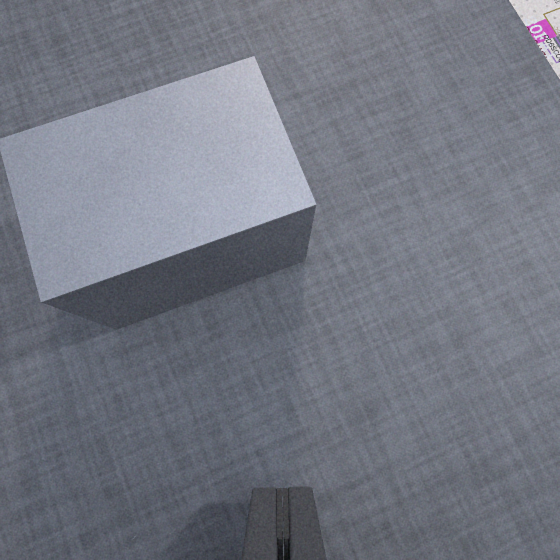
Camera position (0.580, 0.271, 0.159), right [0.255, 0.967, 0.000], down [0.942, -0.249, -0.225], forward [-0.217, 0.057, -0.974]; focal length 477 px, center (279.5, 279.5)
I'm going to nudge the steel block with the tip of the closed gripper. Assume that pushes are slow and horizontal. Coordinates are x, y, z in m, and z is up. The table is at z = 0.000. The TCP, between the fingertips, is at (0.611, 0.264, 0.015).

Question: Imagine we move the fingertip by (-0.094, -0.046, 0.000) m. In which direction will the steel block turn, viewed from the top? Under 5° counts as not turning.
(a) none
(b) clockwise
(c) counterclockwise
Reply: b

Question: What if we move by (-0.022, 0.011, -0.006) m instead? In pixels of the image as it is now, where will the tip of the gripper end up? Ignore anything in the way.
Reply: (298, 416)
